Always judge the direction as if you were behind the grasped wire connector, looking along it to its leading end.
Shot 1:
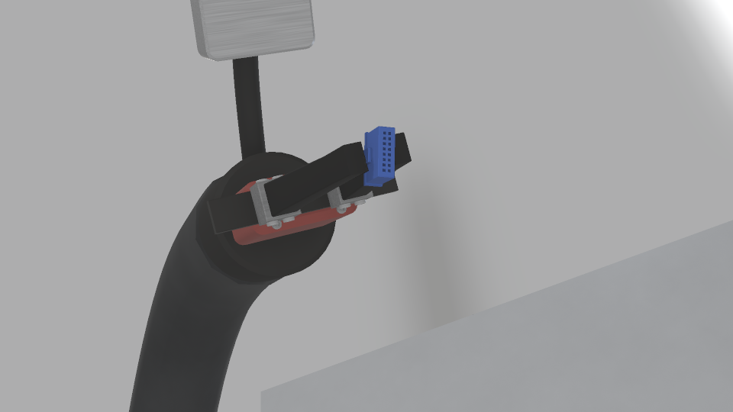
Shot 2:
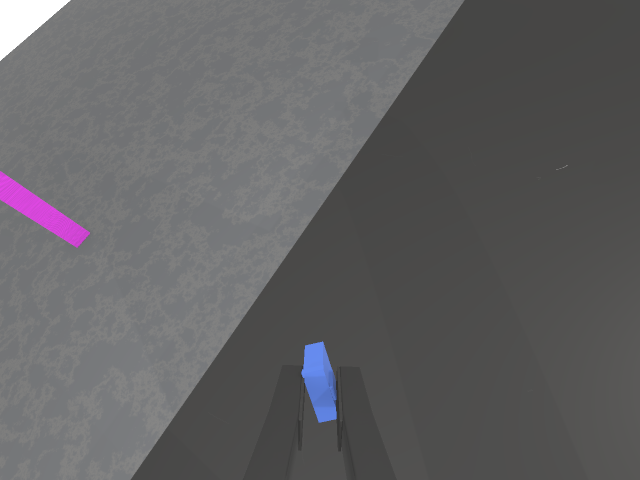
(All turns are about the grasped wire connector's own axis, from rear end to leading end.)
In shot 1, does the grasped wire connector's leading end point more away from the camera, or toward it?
toward

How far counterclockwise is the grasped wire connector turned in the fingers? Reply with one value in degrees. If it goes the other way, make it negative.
17

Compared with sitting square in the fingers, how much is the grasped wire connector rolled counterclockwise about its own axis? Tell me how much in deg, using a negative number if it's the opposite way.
17
